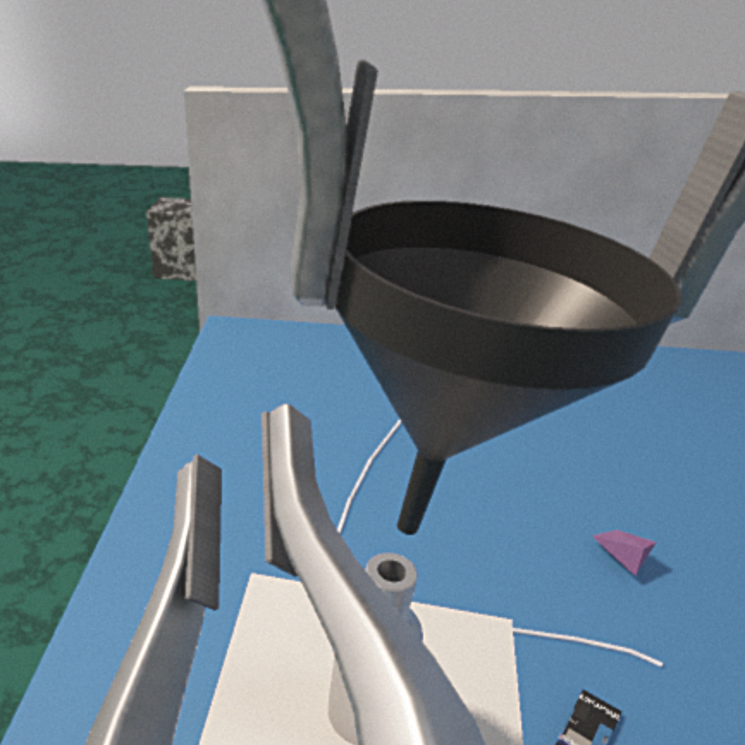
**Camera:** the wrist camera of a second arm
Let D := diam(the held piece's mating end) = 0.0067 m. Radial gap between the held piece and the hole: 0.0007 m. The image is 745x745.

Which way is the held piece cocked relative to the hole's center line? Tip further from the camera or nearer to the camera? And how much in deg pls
2° nearer
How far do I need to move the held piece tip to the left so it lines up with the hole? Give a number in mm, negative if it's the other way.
1.7
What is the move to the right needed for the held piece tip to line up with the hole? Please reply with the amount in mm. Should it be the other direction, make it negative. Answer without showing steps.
-1.7
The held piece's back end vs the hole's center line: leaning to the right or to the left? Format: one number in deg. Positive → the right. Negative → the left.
5
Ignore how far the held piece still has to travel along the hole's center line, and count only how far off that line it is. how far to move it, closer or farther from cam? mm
farther, 5.2 mm
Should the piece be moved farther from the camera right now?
Yes
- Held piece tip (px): (407, 527)
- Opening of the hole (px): (391, 570)
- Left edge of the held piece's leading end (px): (396, 524)
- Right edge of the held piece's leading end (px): (418, 530)
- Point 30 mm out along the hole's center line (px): (407, 490)
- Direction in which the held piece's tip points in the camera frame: [-0.08, 0.77, 0.63]
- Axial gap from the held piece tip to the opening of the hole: 22.6 mm
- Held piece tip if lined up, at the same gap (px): (403, 512)
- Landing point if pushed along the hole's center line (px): (395, 586)
